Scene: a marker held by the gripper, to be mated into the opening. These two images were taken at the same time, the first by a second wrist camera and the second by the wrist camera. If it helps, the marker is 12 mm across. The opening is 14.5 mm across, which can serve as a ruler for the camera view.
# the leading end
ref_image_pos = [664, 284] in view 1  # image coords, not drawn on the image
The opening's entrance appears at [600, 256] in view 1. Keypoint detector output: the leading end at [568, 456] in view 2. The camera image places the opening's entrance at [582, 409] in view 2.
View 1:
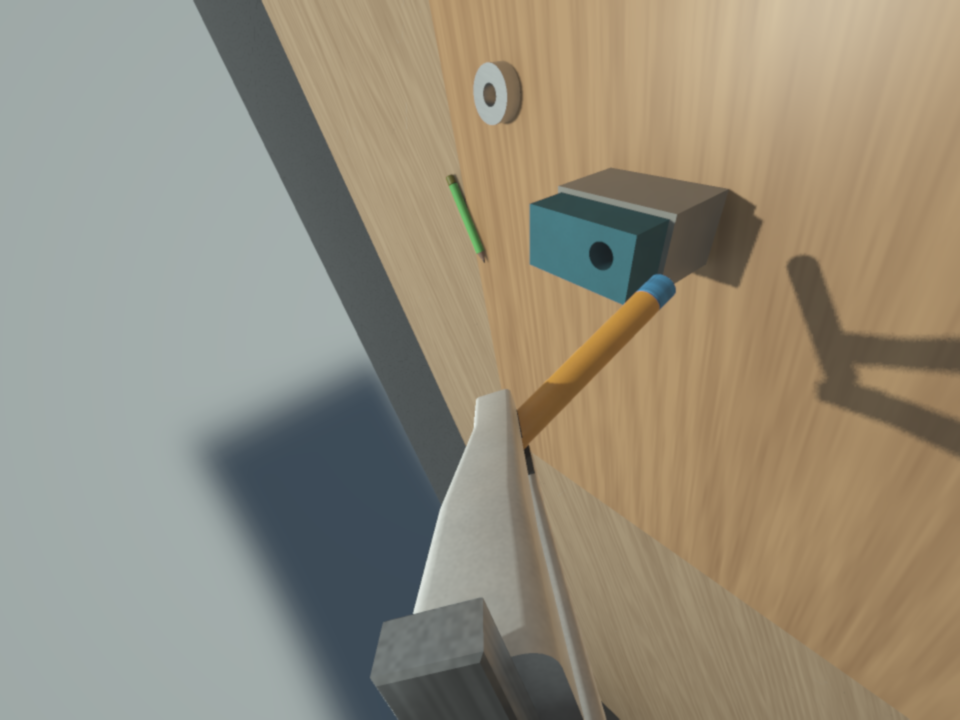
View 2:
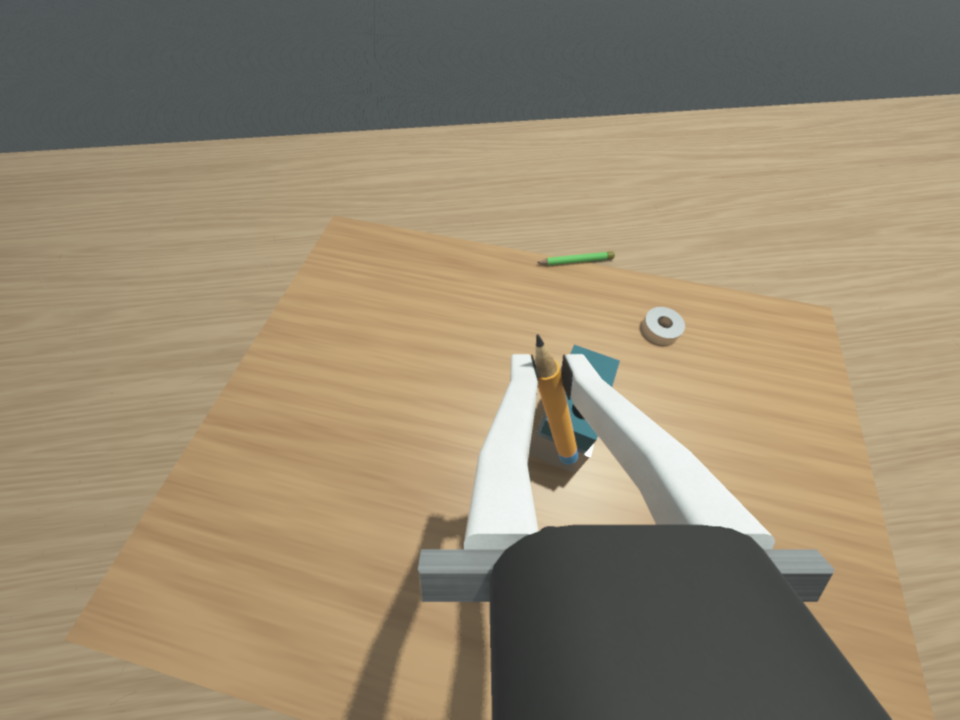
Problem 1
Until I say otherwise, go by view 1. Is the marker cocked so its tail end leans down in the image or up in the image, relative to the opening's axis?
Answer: down
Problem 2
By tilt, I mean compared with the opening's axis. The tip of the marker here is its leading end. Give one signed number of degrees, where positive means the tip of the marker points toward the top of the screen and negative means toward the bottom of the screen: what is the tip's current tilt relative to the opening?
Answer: 13
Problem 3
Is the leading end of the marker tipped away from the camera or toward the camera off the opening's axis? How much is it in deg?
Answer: 13 degrees toward
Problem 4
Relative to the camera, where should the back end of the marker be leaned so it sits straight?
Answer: Toward the camera
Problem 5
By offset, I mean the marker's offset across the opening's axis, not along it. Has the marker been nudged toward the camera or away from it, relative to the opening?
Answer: Toward it
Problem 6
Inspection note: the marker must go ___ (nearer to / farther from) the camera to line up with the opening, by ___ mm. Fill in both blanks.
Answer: Farther from, 27 mm
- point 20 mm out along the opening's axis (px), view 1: [573, 269]
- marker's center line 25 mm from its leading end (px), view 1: [626, 322]
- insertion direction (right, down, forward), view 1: [0.78, -0.44, 0.45]
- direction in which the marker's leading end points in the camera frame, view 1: [0.72, -0.66, 0.23]
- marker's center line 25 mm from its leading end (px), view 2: [564, 439]
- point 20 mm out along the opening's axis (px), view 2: [589, 397]
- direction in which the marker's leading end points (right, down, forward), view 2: [0.27, 0.58, 0.76]
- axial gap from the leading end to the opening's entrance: 5 mm
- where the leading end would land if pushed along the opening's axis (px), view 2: [567, 458]
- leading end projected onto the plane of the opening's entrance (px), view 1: [671, 280]
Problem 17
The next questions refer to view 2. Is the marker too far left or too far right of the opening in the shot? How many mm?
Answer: Left, 14 mm
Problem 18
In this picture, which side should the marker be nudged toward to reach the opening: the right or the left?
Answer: It should be nudged toward the right.
